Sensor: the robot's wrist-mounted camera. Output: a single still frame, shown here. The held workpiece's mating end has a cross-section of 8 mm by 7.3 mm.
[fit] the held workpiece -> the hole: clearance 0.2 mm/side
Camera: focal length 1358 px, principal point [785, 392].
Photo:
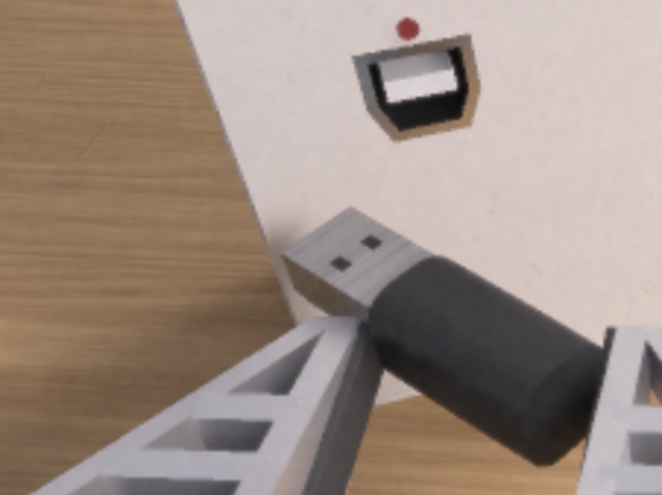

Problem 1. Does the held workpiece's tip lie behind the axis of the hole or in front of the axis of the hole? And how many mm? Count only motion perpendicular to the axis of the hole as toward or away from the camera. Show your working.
Tip at [324, 258], hole at [422, 90]
Gap along the axis ≈ 8.3 mm
Pushed straight in, it lands at [314, 203]
Its miss has a component of 91.2 px away from the viewer
Scale that way ≈ 8.87 px/mm
Offset = 91.2 / 8.87 = 10.3 mm
So: 10.3 mm behind
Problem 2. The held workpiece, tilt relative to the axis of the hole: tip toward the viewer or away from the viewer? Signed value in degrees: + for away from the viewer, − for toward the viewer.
2
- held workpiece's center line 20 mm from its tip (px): [477, 351]
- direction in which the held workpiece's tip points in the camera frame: [-0.80, -0.44, 0.41]
